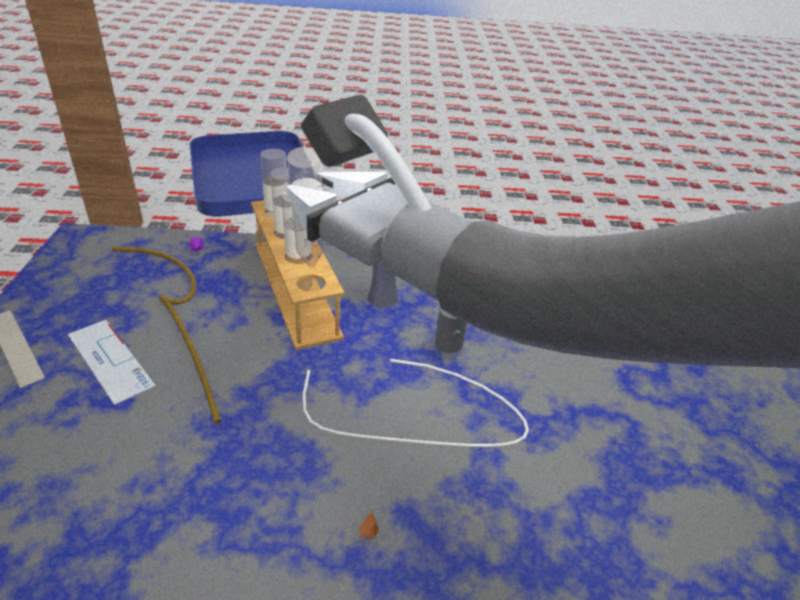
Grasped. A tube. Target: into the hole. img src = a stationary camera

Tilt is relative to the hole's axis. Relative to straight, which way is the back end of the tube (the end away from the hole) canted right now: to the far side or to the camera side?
Camera side

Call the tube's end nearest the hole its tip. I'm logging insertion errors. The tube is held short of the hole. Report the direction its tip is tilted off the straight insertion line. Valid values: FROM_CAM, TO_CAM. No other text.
FROM_CAM

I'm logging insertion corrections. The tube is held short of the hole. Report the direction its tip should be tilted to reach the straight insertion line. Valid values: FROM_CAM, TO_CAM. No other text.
TO_CAM

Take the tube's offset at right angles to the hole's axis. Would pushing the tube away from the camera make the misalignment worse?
Yes

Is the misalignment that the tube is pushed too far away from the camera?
Yes
